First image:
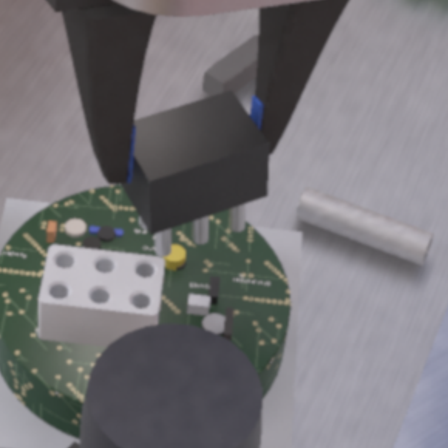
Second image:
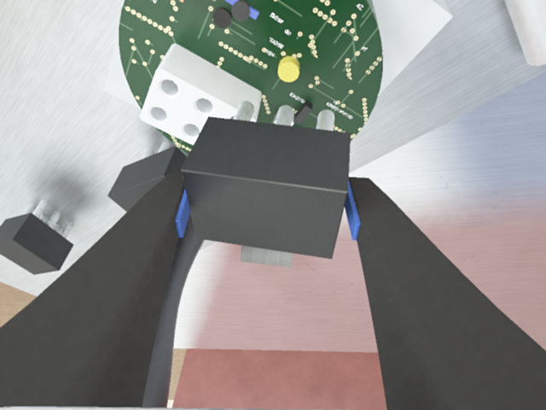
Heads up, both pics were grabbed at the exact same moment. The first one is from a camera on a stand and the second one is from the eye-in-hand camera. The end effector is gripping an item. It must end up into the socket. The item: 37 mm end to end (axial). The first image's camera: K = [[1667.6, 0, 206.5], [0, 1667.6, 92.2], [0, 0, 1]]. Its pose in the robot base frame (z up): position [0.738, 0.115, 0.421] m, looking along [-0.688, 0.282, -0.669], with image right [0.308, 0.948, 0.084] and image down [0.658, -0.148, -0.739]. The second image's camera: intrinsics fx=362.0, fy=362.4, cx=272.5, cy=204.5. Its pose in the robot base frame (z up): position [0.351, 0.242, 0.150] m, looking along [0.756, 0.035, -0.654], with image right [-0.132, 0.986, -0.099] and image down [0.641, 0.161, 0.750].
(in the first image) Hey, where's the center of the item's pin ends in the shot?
(192, 224)
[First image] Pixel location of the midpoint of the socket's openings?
(102, 279)
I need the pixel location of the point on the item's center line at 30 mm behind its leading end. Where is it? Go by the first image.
(191, 152)
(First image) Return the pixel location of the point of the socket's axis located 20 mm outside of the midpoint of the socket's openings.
(105, 232)
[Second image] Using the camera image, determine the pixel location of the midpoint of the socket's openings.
(197, 119)
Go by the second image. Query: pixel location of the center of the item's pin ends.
(285, 128)
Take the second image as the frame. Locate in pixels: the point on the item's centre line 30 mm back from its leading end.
(267, 197)
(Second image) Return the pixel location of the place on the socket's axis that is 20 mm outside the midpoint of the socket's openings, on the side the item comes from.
(181, 159)
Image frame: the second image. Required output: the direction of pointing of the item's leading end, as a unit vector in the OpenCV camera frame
[0.17, -0.72, 0.67]
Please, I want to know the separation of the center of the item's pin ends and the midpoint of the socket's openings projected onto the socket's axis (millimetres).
7.5 mm
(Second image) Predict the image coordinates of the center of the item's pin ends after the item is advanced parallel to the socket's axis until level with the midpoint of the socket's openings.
(287, 114)
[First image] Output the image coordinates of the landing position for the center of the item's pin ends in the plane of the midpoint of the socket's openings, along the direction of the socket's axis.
(190, 241)
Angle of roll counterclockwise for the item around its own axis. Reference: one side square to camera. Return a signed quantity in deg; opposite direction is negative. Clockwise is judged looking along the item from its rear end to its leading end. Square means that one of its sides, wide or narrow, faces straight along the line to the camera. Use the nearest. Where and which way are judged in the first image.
24
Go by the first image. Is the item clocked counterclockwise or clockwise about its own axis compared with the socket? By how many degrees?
counterclockwise, 29°
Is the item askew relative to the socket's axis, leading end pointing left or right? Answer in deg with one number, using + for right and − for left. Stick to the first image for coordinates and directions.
5
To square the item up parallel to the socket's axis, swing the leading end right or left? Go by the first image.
left
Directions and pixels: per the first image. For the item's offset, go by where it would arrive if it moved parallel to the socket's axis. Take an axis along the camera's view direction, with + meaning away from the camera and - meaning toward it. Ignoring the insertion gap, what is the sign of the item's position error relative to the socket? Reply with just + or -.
+
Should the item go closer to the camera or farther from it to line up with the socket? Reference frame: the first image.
Closer
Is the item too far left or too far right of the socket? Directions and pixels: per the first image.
right
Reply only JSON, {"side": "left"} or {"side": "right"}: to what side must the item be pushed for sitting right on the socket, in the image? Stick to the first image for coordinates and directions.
{"side": "left"}
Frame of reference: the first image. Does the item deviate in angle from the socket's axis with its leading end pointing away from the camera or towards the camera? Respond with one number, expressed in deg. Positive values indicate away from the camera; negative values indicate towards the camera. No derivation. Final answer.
0
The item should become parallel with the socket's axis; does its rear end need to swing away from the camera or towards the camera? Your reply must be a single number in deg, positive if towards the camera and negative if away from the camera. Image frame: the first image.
0
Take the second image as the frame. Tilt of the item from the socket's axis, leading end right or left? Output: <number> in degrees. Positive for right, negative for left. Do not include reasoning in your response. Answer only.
5
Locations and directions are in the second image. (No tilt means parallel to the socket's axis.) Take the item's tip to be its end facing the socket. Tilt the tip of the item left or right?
Left
